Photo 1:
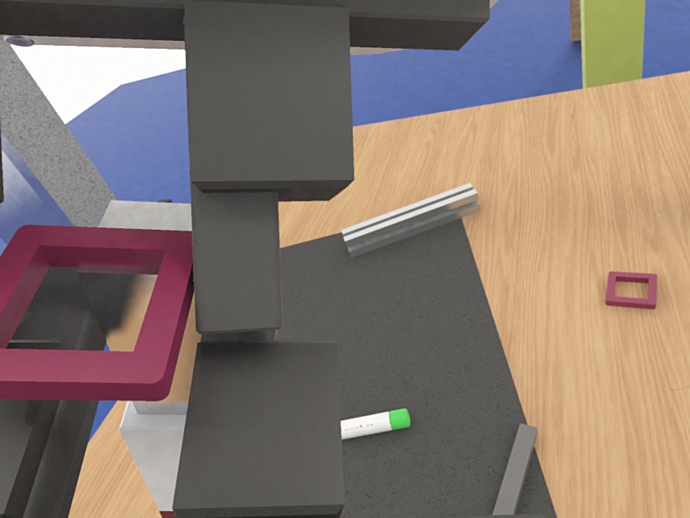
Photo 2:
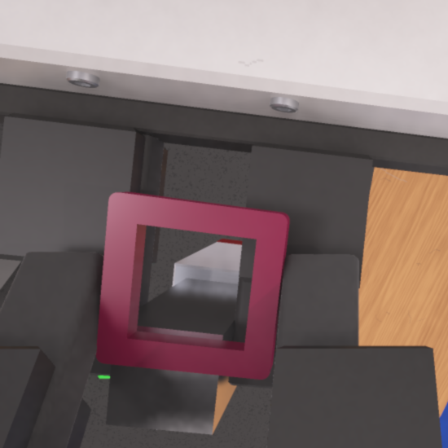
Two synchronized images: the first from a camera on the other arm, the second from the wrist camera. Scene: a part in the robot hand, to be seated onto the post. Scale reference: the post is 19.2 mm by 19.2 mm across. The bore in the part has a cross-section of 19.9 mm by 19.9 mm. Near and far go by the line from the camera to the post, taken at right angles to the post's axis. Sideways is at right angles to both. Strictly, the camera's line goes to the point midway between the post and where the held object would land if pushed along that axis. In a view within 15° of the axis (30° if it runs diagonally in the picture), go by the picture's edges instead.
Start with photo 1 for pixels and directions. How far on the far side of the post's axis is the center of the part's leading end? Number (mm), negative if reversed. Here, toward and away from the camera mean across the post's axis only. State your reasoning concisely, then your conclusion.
Photo 1: leading end at (91, 314), post at (149, 235)
Photo 2: leading end at (198, 283), post at (164, 380)
Let g be the gap along the axis, d the offset away from photo 1's camera, and s the offset to the right in photo 1
s ≈ -12.4 mm
In photo 1 it looks -10.0 mm out along the axis: 0.75 g + 0.65 d + 0.05 s = -10.0
In photo 2 it looks -6.8 mm across the axis (right is positive): 0.88 d - 0.48 s = -6.8
Solving: g = 0.1 mm, d = -14.5 mm
Final answer: -14.5
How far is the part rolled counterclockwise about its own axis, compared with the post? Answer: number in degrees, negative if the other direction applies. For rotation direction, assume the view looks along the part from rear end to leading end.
0
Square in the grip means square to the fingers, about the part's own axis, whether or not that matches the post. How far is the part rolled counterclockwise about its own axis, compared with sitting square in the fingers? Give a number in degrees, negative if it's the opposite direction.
-7
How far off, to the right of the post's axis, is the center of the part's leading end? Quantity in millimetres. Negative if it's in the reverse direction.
-12.4
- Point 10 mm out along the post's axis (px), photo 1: (138, 191)
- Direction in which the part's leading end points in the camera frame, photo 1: [-0.08, 0.70, 0.70]
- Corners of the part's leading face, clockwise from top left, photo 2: (120, 190), (290, 213), (272, 371), (106, 354)
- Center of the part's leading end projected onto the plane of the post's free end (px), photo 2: (198, 283)
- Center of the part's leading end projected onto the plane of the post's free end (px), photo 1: (91, 315)
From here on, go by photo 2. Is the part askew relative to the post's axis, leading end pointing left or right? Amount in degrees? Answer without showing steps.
0°
